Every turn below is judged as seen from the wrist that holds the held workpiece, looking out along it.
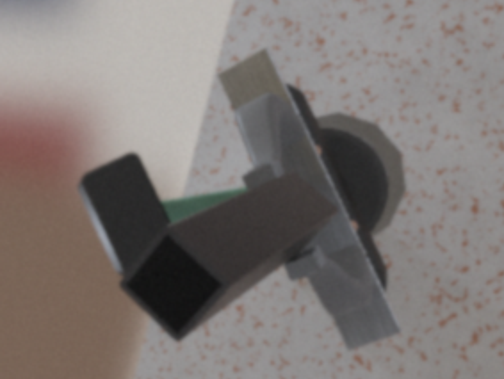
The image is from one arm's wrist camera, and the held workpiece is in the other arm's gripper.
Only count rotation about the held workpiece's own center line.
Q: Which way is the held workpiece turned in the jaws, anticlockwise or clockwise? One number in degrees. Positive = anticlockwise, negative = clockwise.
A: -24
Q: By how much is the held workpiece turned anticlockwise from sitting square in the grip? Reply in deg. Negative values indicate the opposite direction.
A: -24
